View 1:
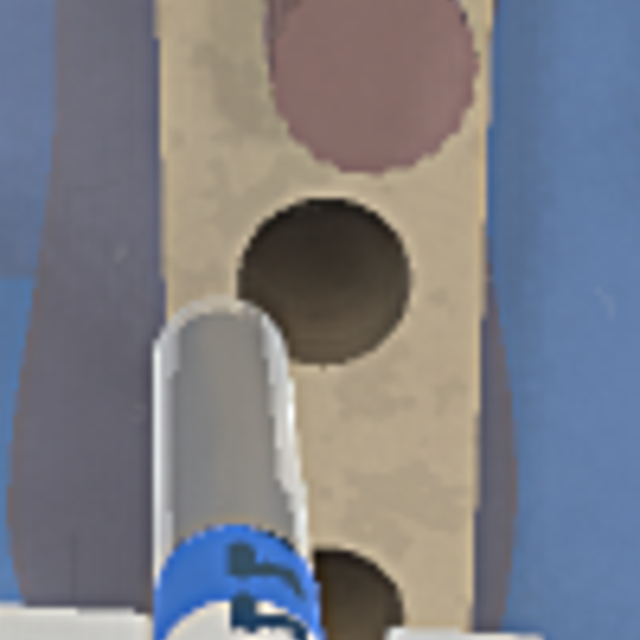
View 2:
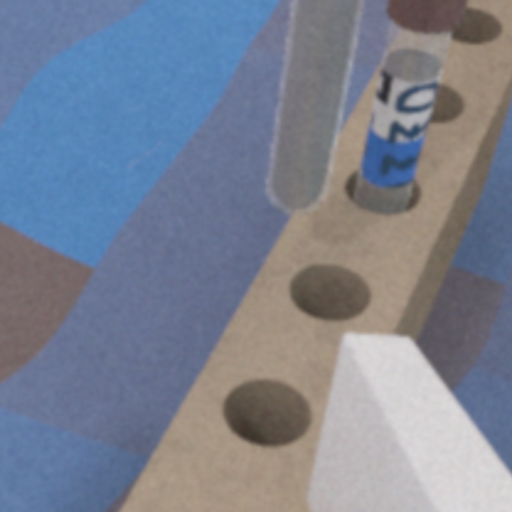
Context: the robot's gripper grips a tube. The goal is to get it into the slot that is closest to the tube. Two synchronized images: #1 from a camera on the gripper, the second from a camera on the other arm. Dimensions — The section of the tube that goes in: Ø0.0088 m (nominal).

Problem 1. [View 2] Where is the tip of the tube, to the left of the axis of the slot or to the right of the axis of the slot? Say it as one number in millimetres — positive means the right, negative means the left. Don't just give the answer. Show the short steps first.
Tip at (293, 208), slot at (329, 292)
Gap along the axis ≈ 13.5 mm
Pushed straight in, it lands at (283, 274)
Its miss has a component of 49.3 px to the left
Scale that way ≈ 6.54 px/mm
Offset = 49.3 / 6.54 = 7.5 mm
Answer: -7.5
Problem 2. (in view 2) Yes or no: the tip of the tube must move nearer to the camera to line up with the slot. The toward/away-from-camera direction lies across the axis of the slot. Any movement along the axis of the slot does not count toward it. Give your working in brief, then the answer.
View 2: tip at (293, 208), slot at (329, 292)
View 1: tip at (218, 342), slot at (324, 283)
Let g be the gap along the axis, d the offset away from view 2's camera, and s the offset to the right in view 2
s ≈ -7.5 mm
In view 2 it looks 11.2 mm out along the axis: 0.72 g + 0.69 d + 0.02 s = 11.2
In view 1 it looks 2.6 mm out along the axis: 0.33 g - 0.94 d - 0.05 s = 2.6
Solving: g = 13.5 mm, d = 2.4 mm
Answer: Yes
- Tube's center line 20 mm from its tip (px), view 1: (226, 457)
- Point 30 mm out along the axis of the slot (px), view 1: (351, 442)
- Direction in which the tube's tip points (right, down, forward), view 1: [-0.03, -0.50, 0.86]
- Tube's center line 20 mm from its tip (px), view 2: (312, 94)
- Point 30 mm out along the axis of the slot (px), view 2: (362, 133)
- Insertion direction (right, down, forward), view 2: [0.02, 0.64, 0.77]
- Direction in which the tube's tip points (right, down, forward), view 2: [0.02, 0.64, 0.77]
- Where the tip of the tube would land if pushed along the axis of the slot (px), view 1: (214, 277)
